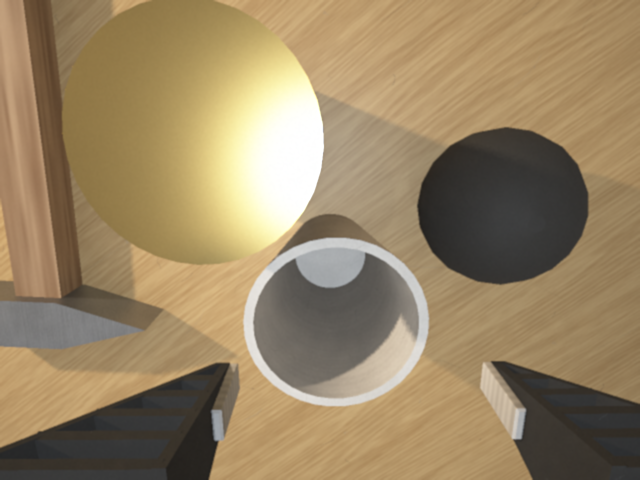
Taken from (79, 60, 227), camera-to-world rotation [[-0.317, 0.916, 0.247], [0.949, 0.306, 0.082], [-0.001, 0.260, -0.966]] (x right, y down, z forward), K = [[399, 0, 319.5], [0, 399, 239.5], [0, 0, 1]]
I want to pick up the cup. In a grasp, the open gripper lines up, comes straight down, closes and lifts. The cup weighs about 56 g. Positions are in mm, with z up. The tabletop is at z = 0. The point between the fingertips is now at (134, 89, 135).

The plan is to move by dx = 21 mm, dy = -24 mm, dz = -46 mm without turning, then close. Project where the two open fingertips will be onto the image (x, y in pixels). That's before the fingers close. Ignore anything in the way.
(187, 333) and (353, 332)

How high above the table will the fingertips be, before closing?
89 mm

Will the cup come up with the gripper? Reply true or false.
true
